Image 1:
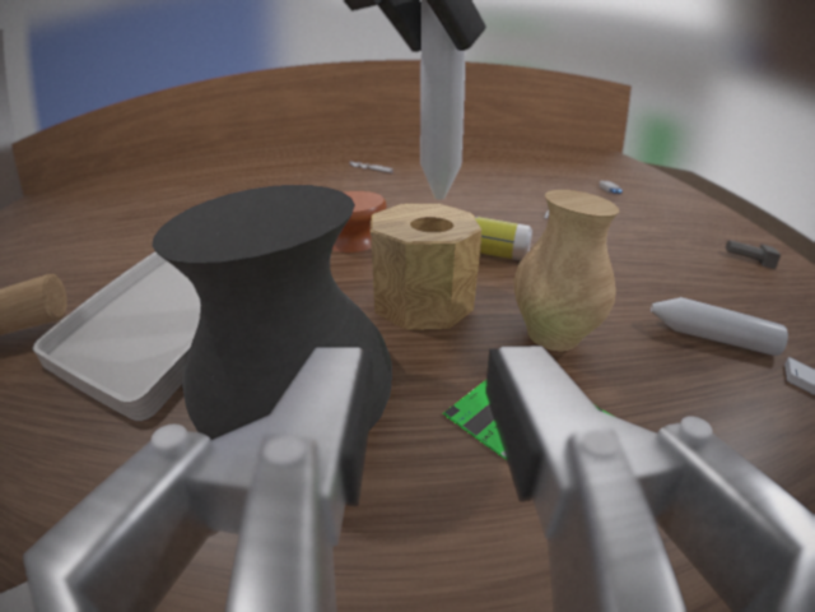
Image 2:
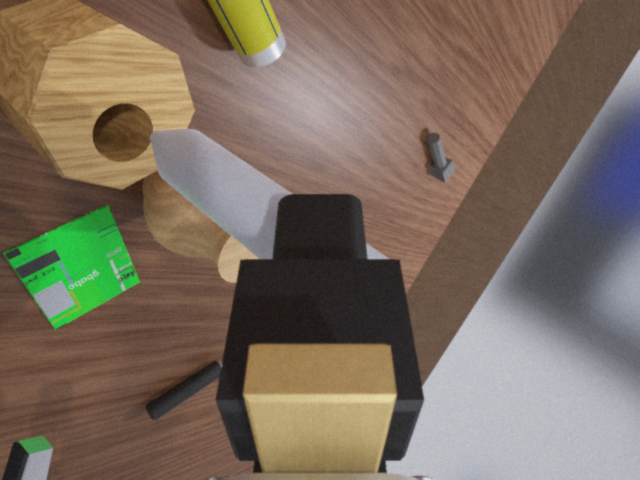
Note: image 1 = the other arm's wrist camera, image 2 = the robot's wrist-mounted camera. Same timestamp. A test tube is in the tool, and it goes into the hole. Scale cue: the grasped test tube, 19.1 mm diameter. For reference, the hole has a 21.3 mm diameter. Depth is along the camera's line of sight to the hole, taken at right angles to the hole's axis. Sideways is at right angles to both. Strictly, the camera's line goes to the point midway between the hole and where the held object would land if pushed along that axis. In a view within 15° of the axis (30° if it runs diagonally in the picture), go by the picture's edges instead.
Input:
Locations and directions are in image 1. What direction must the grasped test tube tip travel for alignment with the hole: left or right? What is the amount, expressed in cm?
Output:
left, 0.3 cm

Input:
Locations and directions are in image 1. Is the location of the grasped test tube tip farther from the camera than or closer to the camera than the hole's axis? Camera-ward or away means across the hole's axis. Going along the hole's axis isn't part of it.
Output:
farther

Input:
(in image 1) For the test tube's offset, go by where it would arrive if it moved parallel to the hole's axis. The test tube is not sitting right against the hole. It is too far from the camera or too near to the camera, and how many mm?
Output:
Too far from the camera, by 5 mm.

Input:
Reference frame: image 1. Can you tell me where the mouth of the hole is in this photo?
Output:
[431, 224]

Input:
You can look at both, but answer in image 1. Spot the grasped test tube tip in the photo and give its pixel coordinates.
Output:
[439, 198]

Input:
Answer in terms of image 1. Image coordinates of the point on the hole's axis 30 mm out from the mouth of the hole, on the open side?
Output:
[433, 163]

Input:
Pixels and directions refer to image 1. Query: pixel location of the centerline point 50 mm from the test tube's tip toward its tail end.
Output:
[442, 94]

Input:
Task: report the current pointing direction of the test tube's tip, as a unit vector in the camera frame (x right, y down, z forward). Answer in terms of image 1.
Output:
[0.00, 0.84, 0.55]

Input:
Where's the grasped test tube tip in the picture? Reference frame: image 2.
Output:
[156, 136]

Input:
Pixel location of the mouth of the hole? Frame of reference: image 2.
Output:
[124, 133]

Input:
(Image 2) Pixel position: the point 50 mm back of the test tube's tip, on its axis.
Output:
[247, 204]

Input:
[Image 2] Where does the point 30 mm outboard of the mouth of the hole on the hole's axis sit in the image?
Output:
[169, 169]

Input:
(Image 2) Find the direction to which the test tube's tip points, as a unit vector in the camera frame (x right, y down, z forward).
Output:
[-0.70, -0.50, 0.51]

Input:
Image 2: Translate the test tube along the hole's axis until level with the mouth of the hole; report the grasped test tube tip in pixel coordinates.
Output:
[139, 124]

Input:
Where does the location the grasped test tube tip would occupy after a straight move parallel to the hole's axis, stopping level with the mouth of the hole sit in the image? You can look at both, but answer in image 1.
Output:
[438, 220]
